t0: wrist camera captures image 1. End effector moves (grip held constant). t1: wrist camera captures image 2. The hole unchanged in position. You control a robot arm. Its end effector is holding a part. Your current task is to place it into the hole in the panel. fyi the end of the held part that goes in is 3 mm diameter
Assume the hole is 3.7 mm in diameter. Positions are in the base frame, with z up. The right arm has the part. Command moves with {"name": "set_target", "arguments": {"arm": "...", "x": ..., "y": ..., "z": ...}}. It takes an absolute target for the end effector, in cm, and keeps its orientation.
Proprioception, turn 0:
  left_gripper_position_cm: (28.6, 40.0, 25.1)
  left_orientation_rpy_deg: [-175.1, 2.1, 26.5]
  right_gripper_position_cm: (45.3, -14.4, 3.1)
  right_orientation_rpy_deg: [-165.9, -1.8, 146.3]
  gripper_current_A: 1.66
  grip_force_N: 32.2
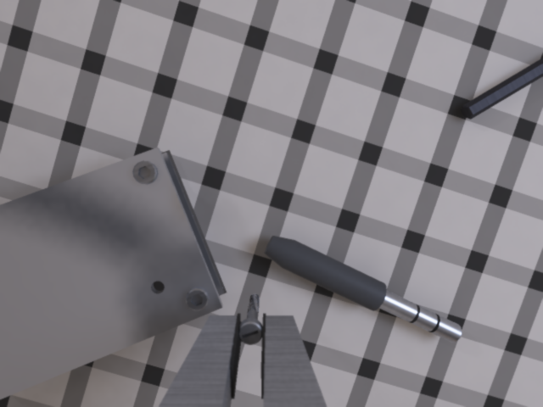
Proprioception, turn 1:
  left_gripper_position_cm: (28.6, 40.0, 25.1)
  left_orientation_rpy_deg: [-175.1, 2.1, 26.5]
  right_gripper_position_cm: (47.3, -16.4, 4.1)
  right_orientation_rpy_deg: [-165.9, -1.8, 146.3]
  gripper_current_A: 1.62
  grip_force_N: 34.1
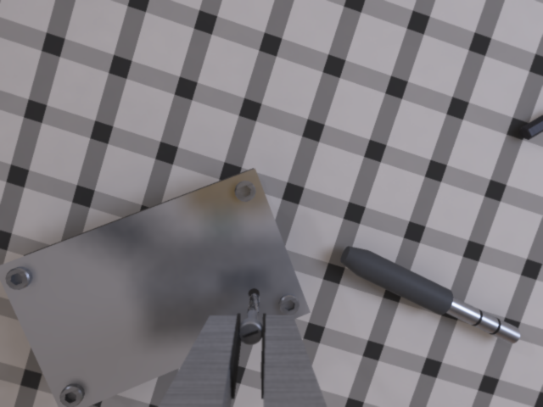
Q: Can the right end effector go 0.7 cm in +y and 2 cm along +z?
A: {"name": "set_target", "arguments": {"arm": "right", "x": 47.3, "y": -15.7, "z": 6.1}}
